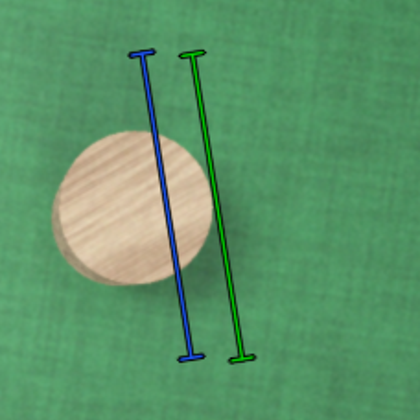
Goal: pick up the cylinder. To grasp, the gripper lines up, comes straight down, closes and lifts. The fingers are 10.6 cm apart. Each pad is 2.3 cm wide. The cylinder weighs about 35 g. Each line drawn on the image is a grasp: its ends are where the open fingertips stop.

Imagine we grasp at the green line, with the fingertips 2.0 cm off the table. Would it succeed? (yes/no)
no
